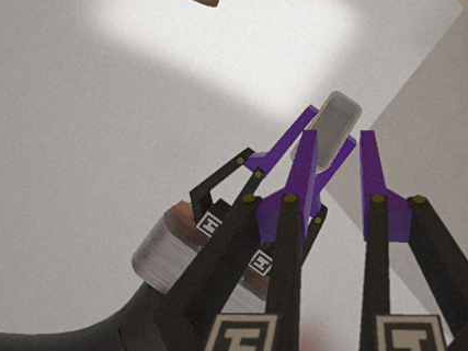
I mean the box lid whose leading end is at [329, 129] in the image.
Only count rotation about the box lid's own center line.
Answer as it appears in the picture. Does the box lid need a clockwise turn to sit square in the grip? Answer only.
Yes

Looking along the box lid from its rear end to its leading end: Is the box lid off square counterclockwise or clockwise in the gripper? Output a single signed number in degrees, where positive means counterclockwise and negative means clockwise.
-5.1

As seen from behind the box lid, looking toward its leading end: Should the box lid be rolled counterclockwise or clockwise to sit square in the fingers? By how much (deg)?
Counterclockwise, 5.1°
